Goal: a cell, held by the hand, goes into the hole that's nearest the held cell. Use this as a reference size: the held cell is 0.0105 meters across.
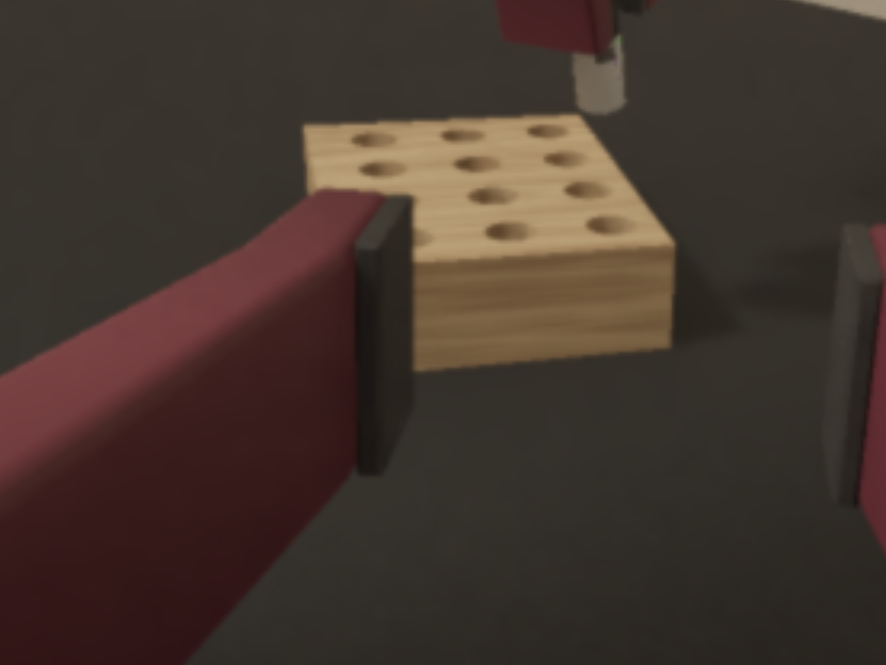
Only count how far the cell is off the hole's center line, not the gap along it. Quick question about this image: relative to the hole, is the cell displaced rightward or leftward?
It's displaced leftward.

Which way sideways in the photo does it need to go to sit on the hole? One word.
right

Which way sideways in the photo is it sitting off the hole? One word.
left

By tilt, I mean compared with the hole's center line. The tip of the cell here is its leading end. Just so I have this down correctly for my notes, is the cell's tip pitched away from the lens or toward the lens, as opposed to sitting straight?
Away

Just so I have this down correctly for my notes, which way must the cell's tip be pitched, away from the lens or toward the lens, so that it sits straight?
Toward
